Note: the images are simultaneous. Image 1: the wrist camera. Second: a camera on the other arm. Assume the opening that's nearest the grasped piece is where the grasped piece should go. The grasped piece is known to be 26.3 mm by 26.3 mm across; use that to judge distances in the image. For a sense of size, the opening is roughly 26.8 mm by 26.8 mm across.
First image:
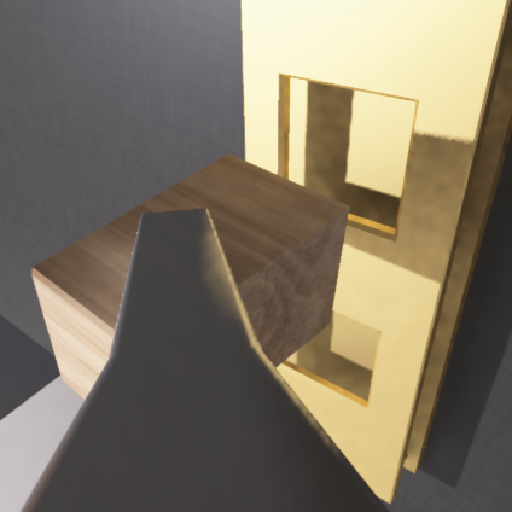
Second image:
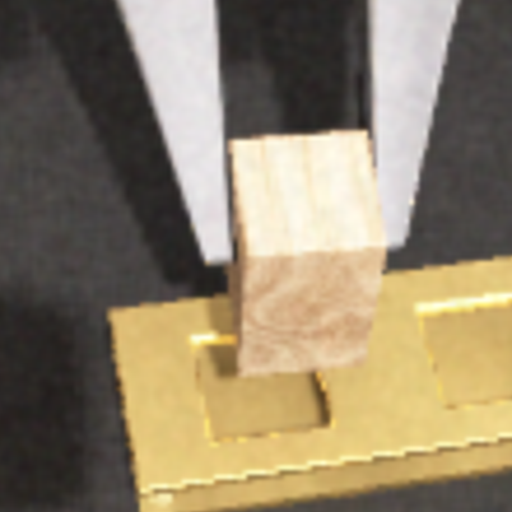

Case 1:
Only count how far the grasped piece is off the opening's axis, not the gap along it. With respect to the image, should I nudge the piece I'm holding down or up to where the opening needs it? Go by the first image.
up

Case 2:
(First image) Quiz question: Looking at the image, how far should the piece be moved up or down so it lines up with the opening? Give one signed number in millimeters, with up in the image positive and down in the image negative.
+5.7 mm

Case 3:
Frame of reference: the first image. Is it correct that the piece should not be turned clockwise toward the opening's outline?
Yes

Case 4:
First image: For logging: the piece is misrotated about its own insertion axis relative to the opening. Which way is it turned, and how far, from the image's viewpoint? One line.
clockwise 4 degrees

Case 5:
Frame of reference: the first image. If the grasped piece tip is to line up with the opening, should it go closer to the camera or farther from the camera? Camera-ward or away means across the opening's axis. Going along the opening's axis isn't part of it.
Closer

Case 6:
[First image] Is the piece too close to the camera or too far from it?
Too far

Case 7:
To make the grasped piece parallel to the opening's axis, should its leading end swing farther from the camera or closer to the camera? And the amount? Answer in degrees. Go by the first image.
3° farther

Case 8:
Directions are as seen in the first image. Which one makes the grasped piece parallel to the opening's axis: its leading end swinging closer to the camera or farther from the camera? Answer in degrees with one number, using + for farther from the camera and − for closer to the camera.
3

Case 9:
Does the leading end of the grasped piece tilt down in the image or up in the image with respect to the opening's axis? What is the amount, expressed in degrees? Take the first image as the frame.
3° down
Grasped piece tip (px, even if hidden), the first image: (283, 237)
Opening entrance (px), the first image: (337, 158)
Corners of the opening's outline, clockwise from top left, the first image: (282, 78), (413, 104), (392, 236), (280, 199)
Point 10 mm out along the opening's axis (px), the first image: (308, 180)
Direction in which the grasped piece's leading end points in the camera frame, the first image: [0.75, -0.52, 0.41]
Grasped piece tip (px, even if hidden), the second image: (294, 319)
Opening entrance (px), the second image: (262, 380)
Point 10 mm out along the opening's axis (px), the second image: (263, 355)
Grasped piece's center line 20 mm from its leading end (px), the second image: (299, 266)
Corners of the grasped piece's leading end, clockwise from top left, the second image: (230, 274), (343, 265), (360, 364), (242, 374)
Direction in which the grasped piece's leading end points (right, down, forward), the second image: [-0.05, 0.41, 0.91]
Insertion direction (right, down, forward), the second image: [-0.03, 0.47, 0.88]
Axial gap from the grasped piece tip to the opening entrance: 19.9 mm
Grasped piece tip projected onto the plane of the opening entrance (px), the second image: (290, 370)
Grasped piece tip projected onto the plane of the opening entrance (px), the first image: (342, 190)
